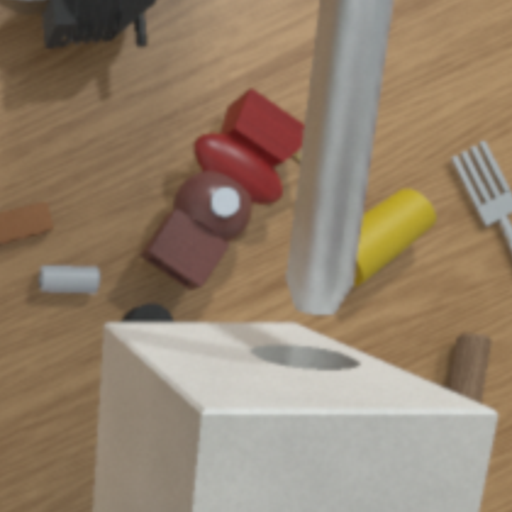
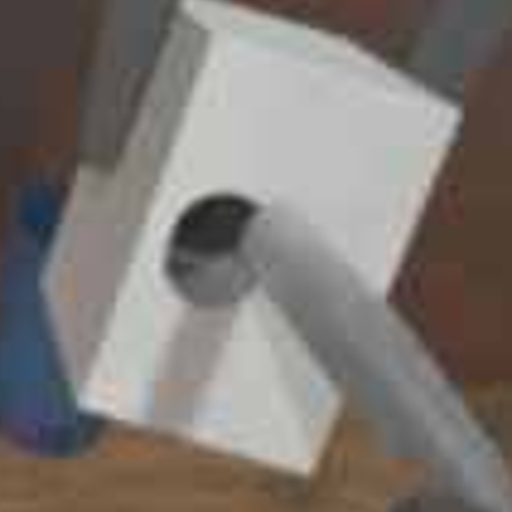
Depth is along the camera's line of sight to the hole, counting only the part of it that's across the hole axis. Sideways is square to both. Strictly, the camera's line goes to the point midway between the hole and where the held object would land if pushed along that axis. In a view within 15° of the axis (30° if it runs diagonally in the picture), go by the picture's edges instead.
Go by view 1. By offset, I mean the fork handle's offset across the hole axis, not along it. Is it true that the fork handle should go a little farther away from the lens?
Yes

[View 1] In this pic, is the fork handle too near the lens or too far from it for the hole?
Too near

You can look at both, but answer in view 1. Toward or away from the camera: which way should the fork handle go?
Away from the camera

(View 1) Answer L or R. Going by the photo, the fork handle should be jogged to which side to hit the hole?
L

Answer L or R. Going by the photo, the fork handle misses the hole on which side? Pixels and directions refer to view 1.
R

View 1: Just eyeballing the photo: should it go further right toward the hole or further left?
It should go further left.
